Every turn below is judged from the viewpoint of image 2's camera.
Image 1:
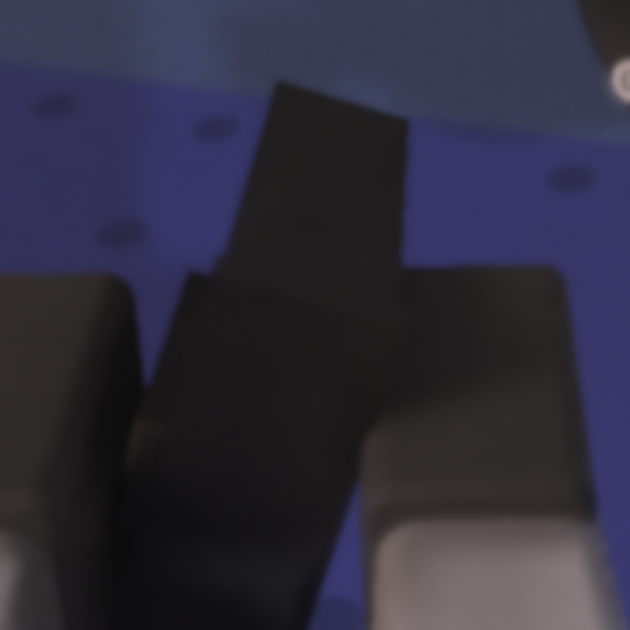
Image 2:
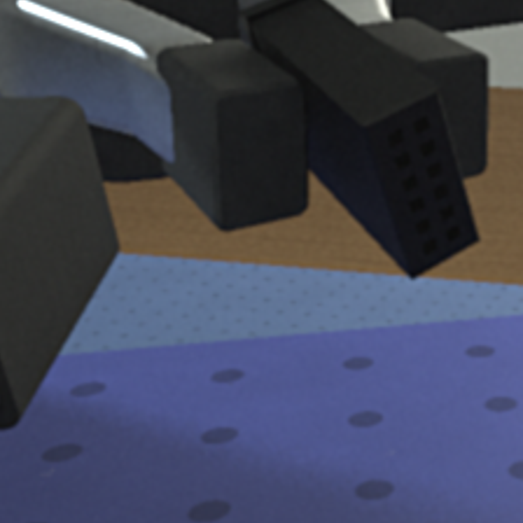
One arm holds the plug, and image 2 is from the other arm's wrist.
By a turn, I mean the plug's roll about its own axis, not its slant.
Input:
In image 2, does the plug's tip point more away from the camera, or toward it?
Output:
toward
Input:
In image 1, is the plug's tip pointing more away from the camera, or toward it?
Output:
away
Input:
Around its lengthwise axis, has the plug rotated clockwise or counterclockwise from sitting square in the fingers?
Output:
counterclockwise
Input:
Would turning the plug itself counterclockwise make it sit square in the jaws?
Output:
no
